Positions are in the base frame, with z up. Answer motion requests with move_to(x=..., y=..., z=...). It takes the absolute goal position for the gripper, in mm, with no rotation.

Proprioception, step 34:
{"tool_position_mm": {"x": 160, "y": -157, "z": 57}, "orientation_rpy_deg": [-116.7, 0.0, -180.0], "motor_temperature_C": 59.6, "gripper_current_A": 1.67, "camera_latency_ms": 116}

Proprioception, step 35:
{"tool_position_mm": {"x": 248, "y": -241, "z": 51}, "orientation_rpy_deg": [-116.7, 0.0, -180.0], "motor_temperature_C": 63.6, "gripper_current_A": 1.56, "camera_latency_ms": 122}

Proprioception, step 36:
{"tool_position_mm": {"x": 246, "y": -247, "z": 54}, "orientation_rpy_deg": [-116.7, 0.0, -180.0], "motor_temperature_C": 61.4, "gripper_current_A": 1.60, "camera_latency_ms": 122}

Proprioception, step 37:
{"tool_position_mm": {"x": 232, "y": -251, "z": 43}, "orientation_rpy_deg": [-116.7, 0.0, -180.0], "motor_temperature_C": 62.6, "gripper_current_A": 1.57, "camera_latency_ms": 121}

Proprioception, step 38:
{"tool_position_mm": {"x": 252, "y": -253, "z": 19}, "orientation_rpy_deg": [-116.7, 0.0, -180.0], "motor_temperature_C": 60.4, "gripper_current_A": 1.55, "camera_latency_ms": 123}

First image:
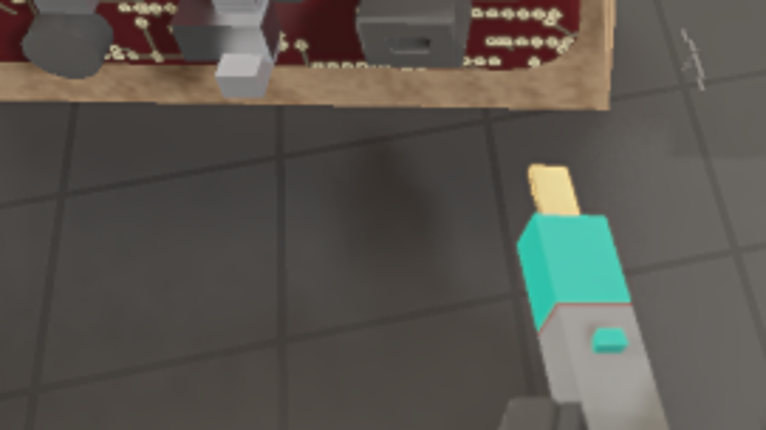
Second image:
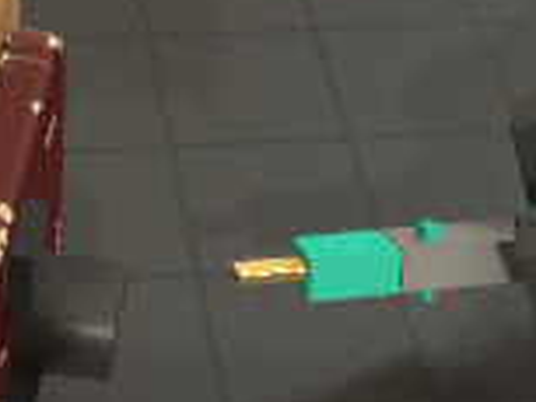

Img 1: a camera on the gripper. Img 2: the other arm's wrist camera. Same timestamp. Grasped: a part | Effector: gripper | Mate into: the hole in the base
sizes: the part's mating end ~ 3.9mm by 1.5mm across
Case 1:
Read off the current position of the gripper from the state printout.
{"x": 252, "y": -253, "z": 19}
